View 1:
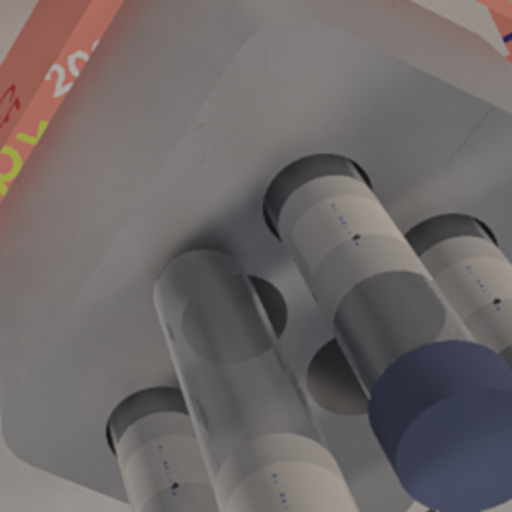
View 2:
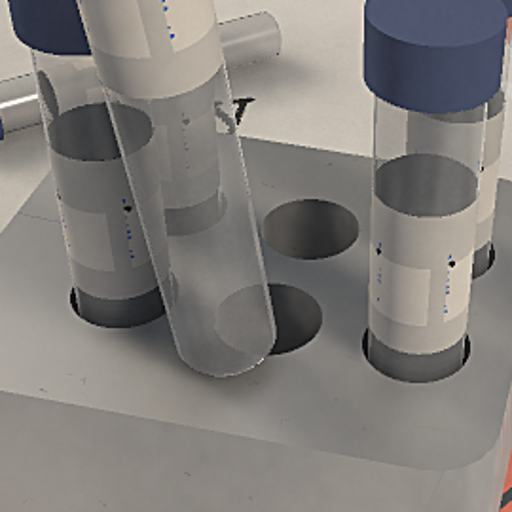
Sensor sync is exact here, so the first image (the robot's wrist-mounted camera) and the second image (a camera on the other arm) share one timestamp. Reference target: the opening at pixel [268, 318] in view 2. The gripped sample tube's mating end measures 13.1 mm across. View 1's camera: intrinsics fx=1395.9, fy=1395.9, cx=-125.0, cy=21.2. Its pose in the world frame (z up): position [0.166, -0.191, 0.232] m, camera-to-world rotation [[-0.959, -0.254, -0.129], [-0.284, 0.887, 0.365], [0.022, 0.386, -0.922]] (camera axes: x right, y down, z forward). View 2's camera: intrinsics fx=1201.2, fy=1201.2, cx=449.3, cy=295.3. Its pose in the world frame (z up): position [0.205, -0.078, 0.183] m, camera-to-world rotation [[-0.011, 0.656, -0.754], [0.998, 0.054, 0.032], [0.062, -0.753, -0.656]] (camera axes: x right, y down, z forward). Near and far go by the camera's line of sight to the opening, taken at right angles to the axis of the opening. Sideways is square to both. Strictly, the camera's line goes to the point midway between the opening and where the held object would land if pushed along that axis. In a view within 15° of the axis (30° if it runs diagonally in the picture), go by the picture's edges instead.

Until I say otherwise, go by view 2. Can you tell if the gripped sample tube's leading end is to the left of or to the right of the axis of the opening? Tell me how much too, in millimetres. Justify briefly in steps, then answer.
Tip at [227, 342], opening at [268, 318]
Gap along the axis ≈ 2.0 mm
Pushed straight in, it lands at [228, 353]
Its miss has a component of 42.2 px to the left
Scale that way ≈ 7.44 px/mm
Offset = 42.2 / 7.44 = 5.7 mm
Final answer: 5.7 mm left
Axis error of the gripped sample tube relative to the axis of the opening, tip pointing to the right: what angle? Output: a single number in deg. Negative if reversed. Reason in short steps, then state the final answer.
Tip at [227, 342]
30 mm back along its center line: [186, 168]
If it were straight, that would be at [212, 154]
The difference has a component of 26.6 px to the left
At about 8.82 px/mm, that's 26.6 / 8.82 = 3.0 mm
Its rear end leans asin(3.0 / 30) = 6° that way, so its tip points to the right
Final answer: 6
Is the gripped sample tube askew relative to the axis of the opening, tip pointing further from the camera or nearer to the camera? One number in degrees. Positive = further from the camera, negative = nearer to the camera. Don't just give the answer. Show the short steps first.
If it were straight, the gripped sample tube would be seen about 47° from end-on
It's seen about 43° from end-on
Its rear end leans 47 - 43 = 4° nearer to the camera, so its tip points further from the camera
Final answer: 4
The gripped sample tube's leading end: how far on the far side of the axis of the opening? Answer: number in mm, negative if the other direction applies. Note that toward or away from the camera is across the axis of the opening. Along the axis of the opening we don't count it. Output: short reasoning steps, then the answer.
View 2: tip at [227, 342], opening at [268, 318]
View 1: tip at [201, 289], opening at [234, 319]
Let g be the gap along the axis, d the offset away from view 2's camera, and s the offset to the right in view 2
s ≈ -5.7 mm
In view 2 it looks -2.9 mm out along the axis: 0.74 g + 0.67 d + 0.02 s = -2.9
In view 1 it looks -2.5 mm across the axis (right is positive): 0.85 d - 0.52 s = -2.5
Solving: g = 2.1 mm, d = -6.4 mm
Final answer: -6.4
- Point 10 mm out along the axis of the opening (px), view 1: [253, 363]
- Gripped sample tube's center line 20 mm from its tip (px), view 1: [230, 365]
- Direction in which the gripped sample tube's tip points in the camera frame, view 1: [0.04, -0.28, 0.96]
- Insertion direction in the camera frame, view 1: [-0.02, -0.39, 0.92]
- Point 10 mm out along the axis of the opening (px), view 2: [266, 262]
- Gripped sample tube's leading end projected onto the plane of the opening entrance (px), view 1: [197, 281]
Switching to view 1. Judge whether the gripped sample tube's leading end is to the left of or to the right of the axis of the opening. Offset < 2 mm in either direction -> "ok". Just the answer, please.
Left
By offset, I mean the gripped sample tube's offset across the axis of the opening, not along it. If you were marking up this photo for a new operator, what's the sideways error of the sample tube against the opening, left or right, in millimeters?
Left, 2.6 mm
